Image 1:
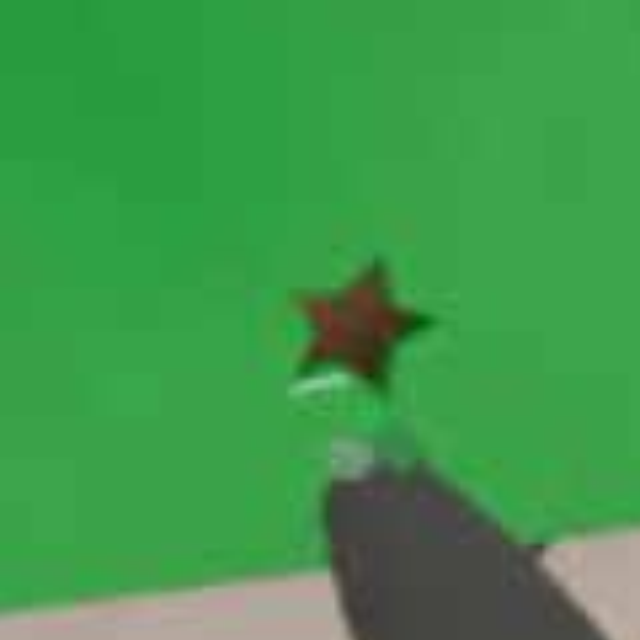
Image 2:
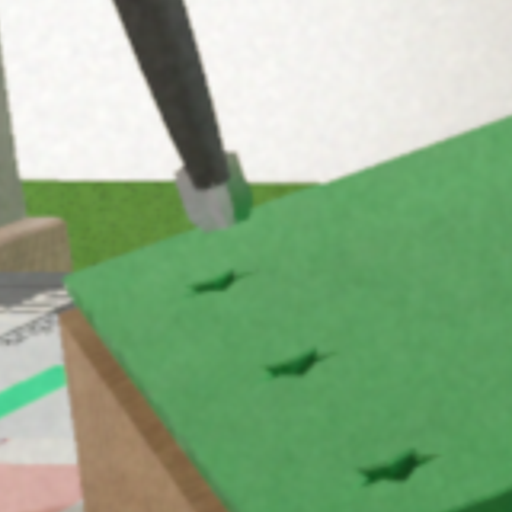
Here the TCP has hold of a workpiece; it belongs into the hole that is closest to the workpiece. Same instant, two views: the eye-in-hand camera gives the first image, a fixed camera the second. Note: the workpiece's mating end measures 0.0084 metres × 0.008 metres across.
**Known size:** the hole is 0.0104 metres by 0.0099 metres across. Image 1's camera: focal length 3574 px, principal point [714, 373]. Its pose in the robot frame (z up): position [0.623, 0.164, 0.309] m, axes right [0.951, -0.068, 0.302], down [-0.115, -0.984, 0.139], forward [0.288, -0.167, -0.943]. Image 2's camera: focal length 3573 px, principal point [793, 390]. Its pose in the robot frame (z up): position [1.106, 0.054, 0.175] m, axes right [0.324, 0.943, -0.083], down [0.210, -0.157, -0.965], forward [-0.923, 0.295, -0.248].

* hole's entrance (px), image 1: [359, 334]
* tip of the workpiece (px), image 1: [366, 466]
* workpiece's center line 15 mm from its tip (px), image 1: [423, 557]
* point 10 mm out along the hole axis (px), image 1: [392, 384]
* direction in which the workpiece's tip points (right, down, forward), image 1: [-0.31, -0.34, 0.89]
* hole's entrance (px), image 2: [294, 364]
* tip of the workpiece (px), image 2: [227, 224]
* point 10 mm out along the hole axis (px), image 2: [269, 291]
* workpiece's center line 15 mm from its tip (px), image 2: [187, 112]
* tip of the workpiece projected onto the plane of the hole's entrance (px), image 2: [276, 363]
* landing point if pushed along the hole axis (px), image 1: [304, 364]

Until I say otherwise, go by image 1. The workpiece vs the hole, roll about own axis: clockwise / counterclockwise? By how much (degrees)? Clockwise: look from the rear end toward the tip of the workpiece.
8° clockwise

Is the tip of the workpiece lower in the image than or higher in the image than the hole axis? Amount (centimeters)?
0.17 cm lower

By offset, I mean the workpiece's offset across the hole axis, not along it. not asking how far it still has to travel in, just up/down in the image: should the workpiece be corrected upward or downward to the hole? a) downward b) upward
b
